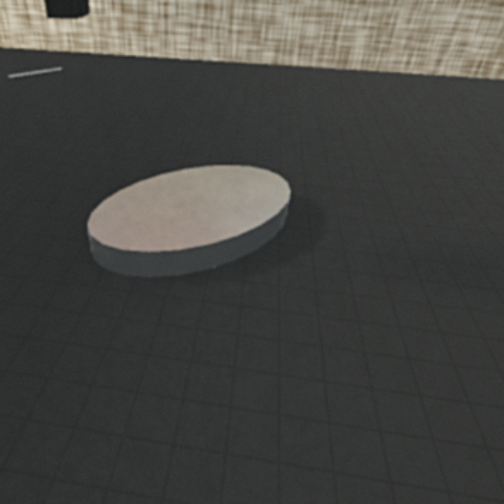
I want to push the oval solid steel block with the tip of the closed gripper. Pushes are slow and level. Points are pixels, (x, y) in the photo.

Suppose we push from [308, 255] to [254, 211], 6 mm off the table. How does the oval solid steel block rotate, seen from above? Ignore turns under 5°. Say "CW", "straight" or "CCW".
CCW
